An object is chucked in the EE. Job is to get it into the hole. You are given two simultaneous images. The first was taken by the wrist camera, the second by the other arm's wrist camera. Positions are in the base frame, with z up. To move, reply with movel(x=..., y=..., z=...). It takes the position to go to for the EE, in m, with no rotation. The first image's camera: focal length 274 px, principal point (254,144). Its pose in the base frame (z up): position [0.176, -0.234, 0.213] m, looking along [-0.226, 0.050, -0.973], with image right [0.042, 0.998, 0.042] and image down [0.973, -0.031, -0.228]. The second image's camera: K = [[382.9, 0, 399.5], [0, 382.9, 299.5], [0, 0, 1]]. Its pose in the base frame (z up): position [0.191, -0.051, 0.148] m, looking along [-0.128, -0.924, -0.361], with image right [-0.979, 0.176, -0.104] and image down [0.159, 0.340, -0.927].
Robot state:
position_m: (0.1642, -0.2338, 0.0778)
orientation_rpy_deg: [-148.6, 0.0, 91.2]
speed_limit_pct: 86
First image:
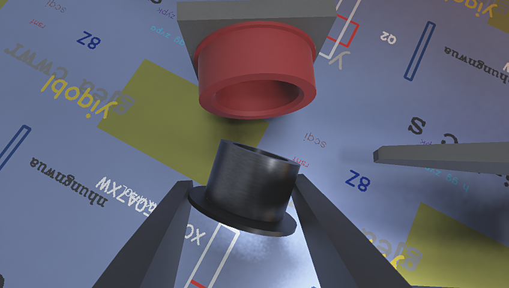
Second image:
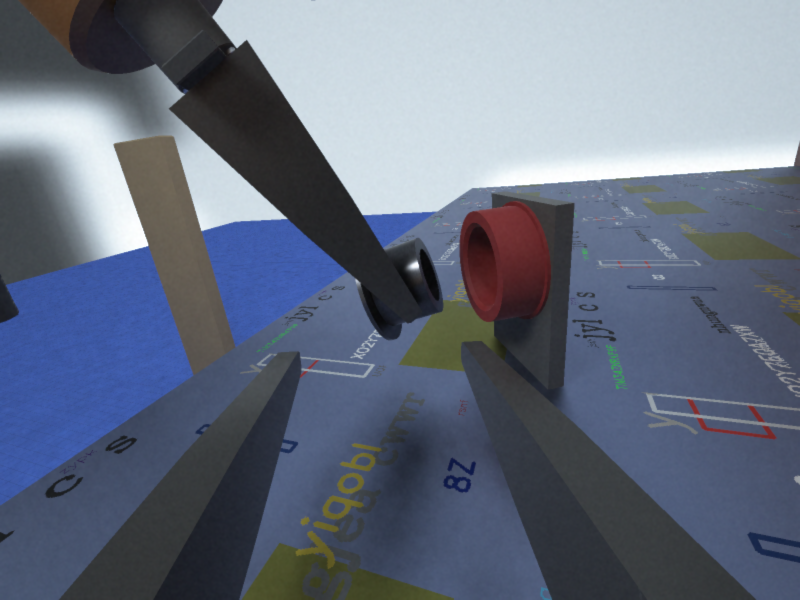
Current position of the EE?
(0.1642, -0.2338, 0.0778)
